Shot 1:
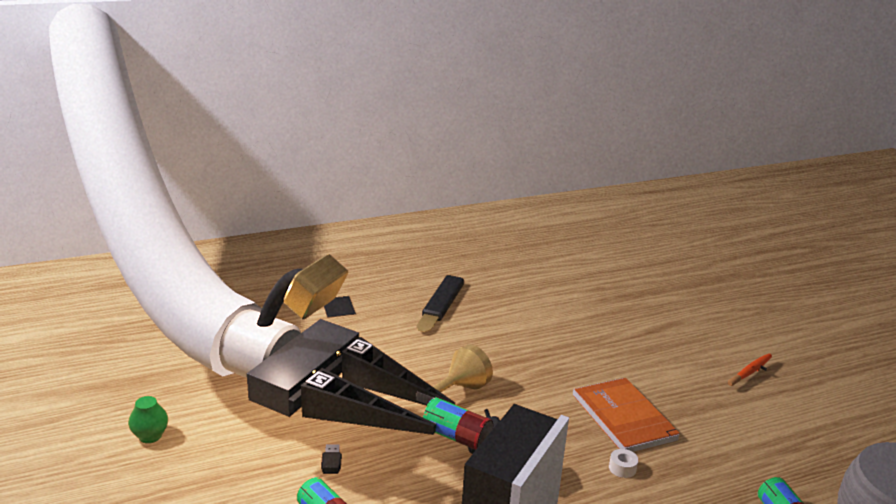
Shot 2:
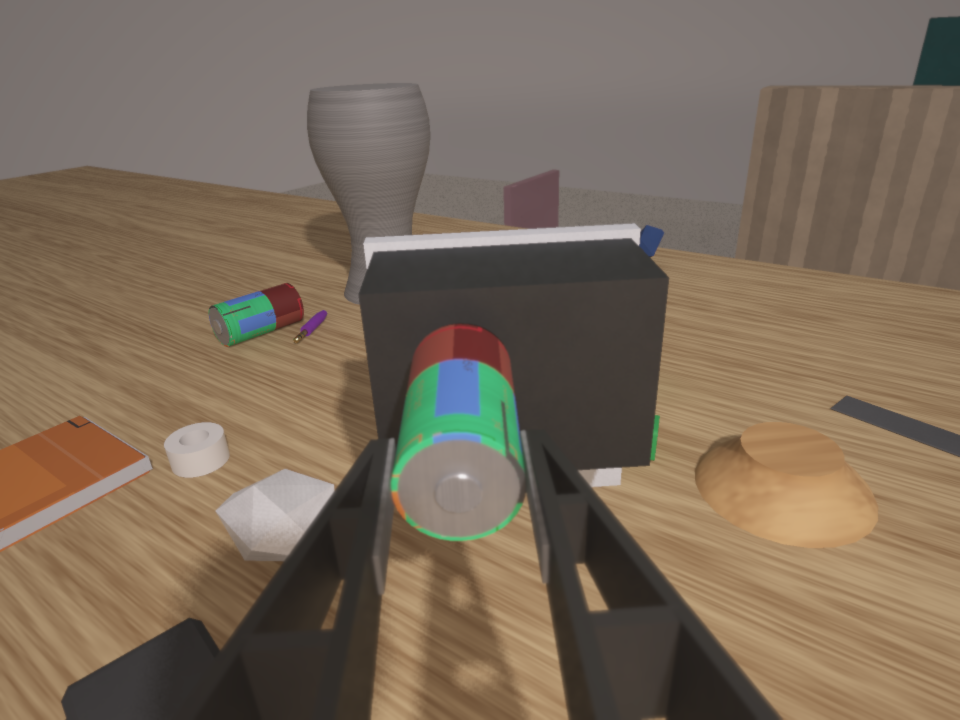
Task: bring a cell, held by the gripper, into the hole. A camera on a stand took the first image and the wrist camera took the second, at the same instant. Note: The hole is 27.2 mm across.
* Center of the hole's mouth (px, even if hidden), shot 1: (497,445)
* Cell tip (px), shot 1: (485,435)
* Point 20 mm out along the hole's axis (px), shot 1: (474,436)
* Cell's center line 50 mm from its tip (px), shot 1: (430,412)
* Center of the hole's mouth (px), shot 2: (461,367)
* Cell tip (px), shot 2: (461,368)
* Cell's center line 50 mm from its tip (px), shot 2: (458,490)
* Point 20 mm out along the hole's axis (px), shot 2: (463,404)
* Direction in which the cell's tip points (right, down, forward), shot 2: [-0.02, -0.45, 0.89]
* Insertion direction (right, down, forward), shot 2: [-0.05, -0.45, 0.89]
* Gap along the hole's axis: 10.3 mm
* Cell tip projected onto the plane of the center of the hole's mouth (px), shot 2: (460,351)
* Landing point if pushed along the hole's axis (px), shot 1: (497,440)
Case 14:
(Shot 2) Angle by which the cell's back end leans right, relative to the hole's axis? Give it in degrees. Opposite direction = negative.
-2
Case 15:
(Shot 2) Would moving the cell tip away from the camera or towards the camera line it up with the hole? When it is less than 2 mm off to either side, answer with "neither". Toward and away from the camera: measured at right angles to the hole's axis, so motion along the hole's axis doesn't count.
Away
